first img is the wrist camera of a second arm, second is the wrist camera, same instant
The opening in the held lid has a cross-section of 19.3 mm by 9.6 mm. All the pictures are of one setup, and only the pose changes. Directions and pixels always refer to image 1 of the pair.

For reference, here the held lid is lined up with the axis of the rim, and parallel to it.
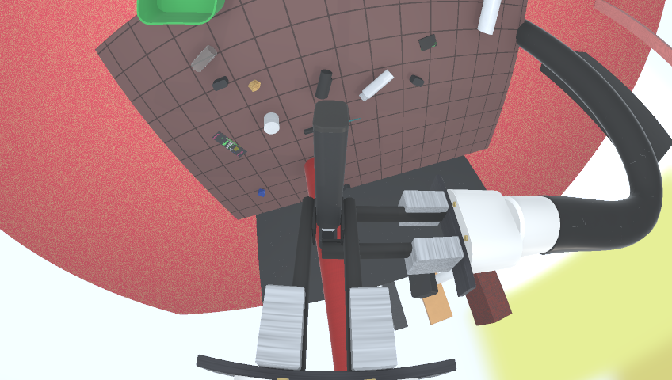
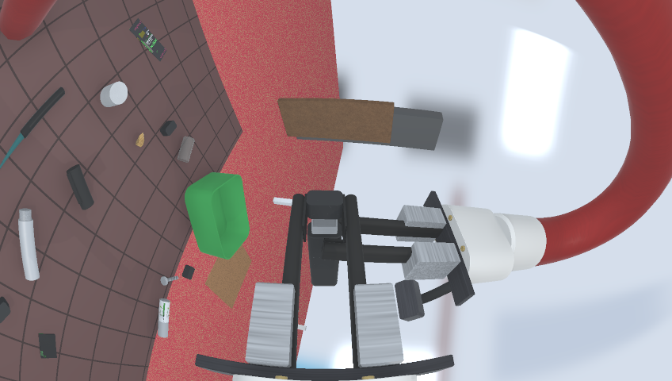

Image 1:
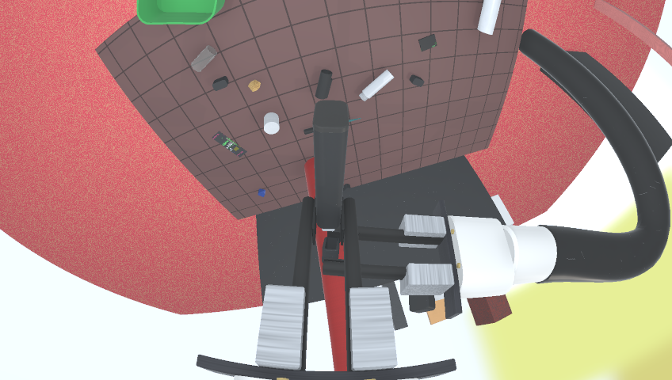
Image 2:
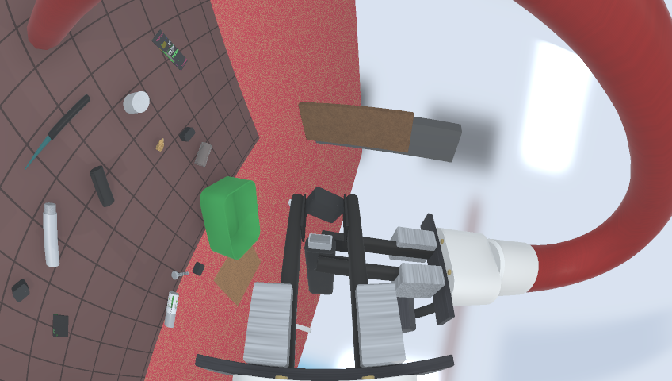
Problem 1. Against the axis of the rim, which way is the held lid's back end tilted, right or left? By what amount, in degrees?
left, 0.5 deg
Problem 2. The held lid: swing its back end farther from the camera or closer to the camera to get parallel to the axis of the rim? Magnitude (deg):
farther, 31.3 deg
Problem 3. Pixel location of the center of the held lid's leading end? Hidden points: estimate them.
(331, 243)
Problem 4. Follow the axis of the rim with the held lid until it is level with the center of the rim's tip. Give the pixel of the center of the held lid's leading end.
(332, 220)
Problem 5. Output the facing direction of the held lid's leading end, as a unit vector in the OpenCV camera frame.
[0.05, -0.95, -0.30]

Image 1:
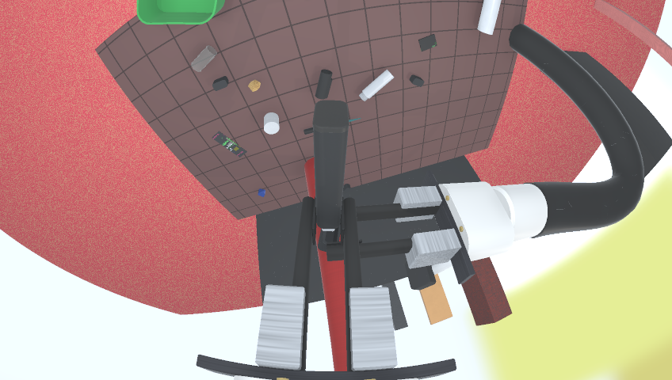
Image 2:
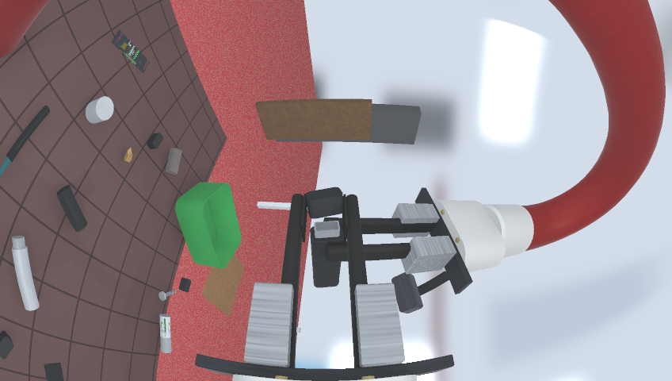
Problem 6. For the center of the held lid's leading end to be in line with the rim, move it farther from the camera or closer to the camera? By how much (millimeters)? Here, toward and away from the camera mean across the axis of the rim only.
closer, 1 mm
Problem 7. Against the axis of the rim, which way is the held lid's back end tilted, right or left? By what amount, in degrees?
left, 17.6 deg
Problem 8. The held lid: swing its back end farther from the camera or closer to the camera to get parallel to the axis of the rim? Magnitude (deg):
closer, 4.0 deg
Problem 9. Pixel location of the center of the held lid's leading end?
(332, 232)
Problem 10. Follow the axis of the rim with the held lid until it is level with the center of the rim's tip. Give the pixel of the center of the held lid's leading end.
(332, 218)
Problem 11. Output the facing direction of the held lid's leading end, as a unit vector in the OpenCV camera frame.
[0.34, -0.57, -0.75]

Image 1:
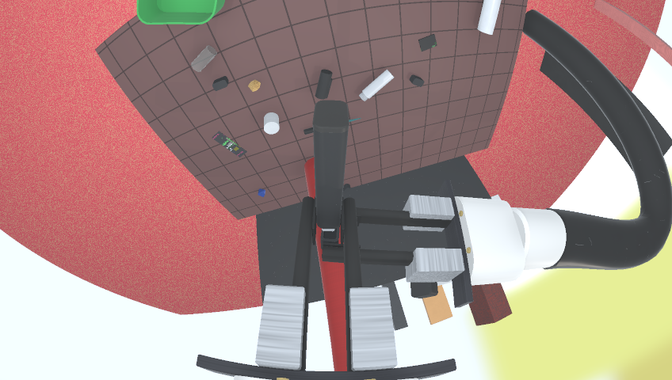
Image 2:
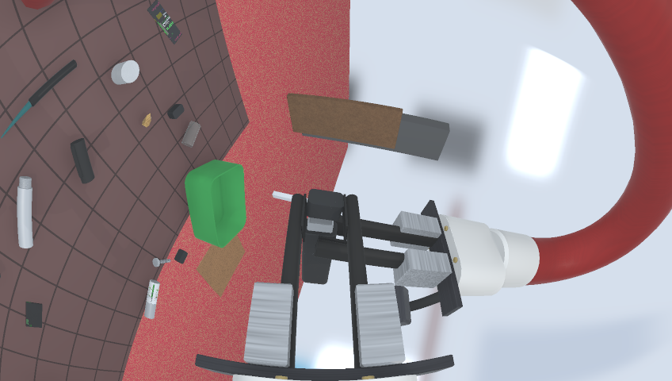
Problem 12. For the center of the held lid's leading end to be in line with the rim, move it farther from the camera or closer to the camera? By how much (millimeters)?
farther, 1 mm
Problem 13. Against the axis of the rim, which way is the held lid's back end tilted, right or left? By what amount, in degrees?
right, 0.2 deg
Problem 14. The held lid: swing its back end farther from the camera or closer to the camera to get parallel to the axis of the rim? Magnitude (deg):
farther, 6.4 deg
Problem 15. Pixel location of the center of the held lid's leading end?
(330, 228)
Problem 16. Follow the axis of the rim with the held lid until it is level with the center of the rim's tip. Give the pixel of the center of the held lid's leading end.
(330, 221)
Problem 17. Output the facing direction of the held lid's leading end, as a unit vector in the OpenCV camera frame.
[0.04, -0.74, -0.67]

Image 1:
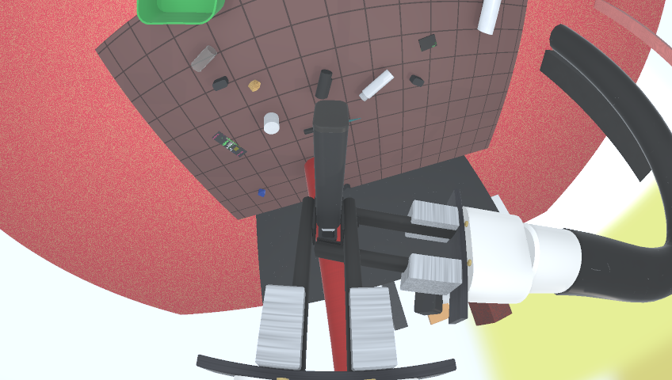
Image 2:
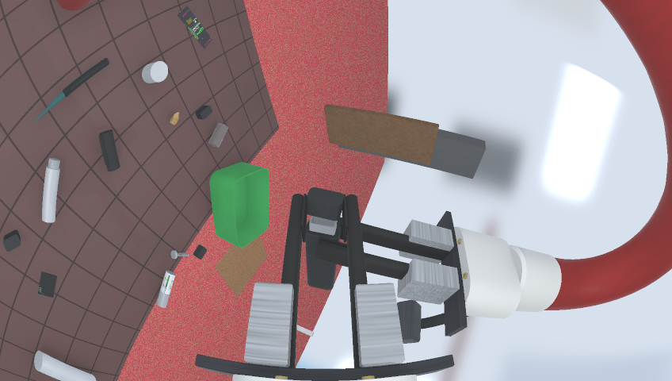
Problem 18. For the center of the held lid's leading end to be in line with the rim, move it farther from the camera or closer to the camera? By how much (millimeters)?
0 mm
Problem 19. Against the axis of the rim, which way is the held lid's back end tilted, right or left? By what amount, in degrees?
left, 5.5 deg
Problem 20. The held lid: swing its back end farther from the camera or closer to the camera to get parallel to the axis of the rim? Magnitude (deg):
farther, 2.3 deg
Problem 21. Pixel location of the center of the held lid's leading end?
(328, 227)
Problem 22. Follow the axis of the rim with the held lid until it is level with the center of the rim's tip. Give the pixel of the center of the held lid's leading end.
(328, 220)
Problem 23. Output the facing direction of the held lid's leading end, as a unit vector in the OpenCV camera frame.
[0.13, -0.69, -0.72]
